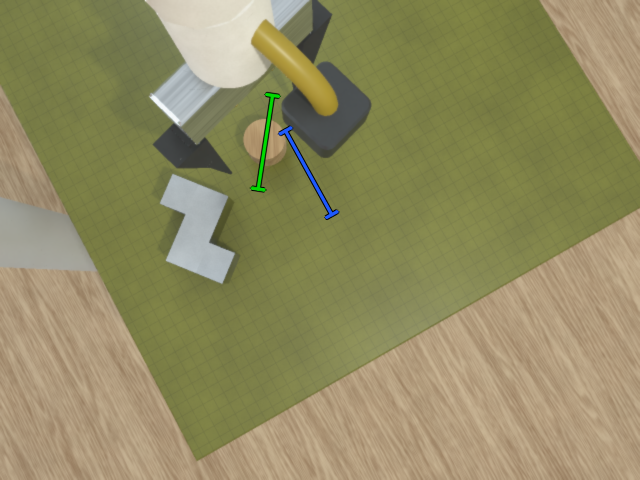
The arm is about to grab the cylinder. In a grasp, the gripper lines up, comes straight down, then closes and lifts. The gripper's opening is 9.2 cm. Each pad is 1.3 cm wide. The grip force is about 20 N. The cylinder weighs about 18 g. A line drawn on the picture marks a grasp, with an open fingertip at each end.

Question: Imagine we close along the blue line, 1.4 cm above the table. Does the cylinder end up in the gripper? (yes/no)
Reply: no
